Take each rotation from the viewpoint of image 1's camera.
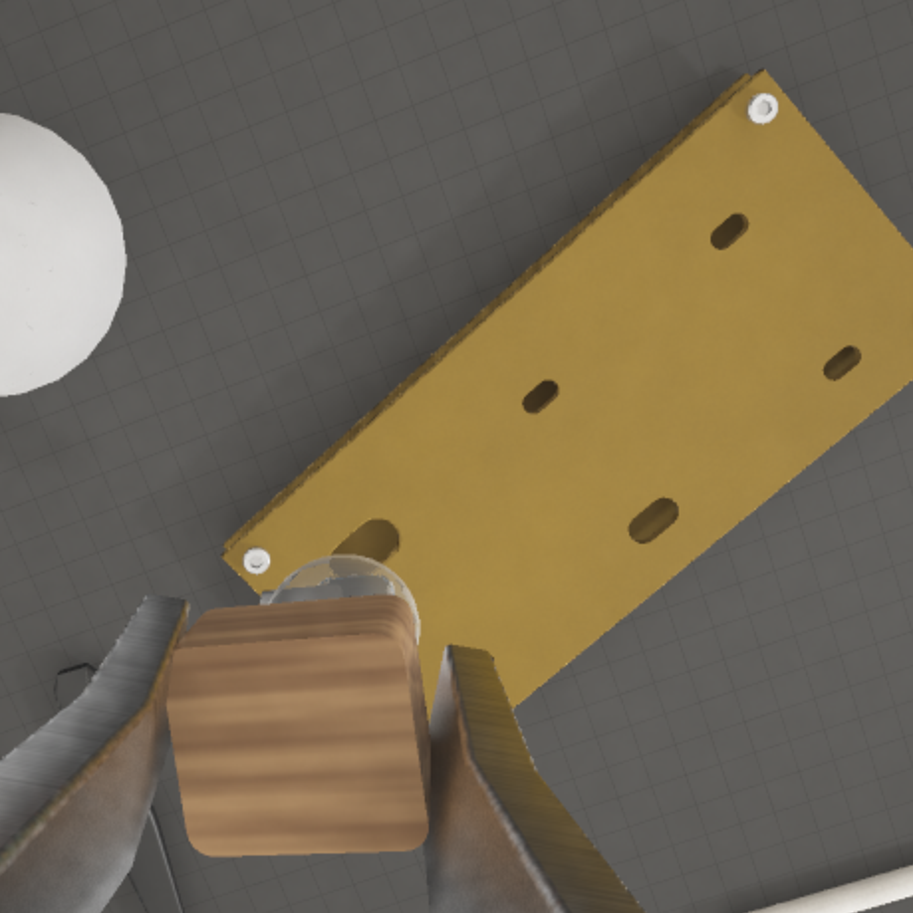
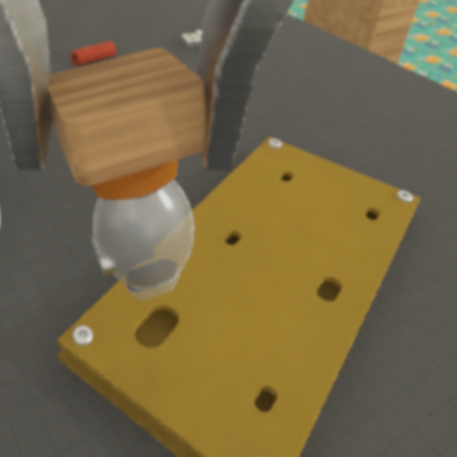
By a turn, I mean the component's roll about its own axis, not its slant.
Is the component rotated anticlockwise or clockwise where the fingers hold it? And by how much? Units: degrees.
anticlockwise, 18 degrees
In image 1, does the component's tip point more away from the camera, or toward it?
away
